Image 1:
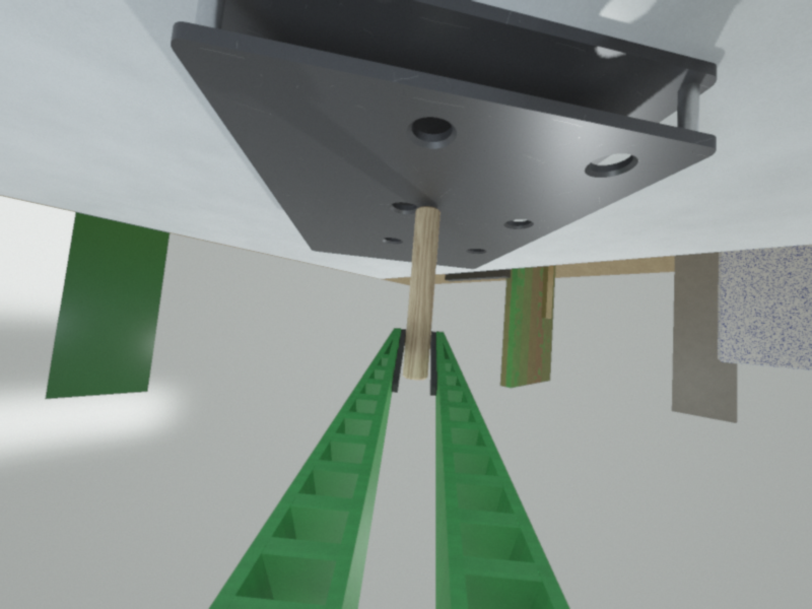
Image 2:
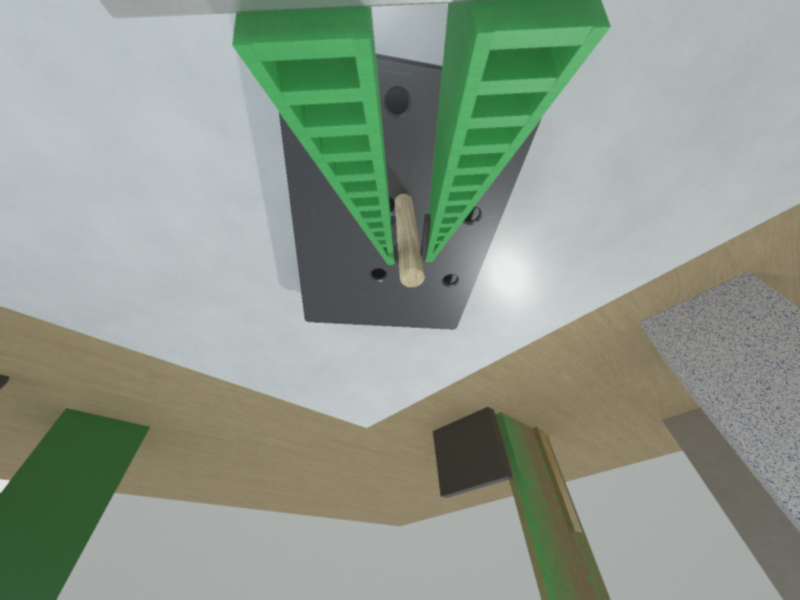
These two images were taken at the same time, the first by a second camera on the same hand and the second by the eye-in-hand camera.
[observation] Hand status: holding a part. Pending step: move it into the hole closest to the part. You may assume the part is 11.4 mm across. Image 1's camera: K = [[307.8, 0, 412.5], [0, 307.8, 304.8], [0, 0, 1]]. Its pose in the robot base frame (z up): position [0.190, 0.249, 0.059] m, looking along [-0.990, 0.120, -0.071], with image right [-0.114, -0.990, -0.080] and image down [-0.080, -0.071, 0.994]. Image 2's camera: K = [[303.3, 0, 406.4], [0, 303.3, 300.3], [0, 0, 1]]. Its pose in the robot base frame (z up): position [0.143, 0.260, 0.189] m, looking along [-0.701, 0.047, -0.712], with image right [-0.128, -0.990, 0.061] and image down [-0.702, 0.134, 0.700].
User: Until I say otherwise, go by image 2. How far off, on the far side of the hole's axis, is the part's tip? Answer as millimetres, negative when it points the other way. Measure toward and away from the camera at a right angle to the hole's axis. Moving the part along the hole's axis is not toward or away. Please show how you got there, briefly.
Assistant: Image 2: tip at (403,201), hole at (386,206)
Image 1: tip at (428,210), hole at (404,208)
Let g be the gap along the axis, d the offset away from image 2's camera, and s the offset to the right in image 2
s ≈ 11.5 mm
In image 2 it looks -2.9 mm out along the axis: 0.46 g + 0.89 d - 0.05 s = -2.9
In image 1 it looks -0.3 mm out along the axis: 0.93 g + 0.36 d - 0.03 s = -0.3
Solving: g = 1.3 mm, d = -3.3 mm
So: -3.3
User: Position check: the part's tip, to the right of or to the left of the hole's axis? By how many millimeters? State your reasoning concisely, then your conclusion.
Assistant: Tip at (403,201), hole at (386,206)
Gap along the axis ≈ 1.3 mm
Pushed straight in, it lands at (403,200)
Its miss has a component of 17.6 px right
Scale that way ≈ 1.53 px/mm
Offset = 17.6 / 1.53 = 11.5 mm
So: 11.5 mm right
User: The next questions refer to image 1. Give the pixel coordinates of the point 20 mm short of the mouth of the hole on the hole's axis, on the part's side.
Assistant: (400,249)
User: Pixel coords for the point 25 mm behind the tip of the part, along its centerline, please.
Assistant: (424,262)
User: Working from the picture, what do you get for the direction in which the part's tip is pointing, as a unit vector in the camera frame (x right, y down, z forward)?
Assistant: [0.08, -0.99, 0.07]
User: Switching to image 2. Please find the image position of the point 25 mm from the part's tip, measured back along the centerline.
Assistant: (405,221)
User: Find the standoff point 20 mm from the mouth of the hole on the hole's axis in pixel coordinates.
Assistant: (386,222)
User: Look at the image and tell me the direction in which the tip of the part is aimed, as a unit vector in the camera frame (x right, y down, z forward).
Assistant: [-0.06, -0.70, 0.71]
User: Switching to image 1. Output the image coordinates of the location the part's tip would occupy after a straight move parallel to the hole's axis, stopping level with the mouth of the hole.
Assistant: (428,207)
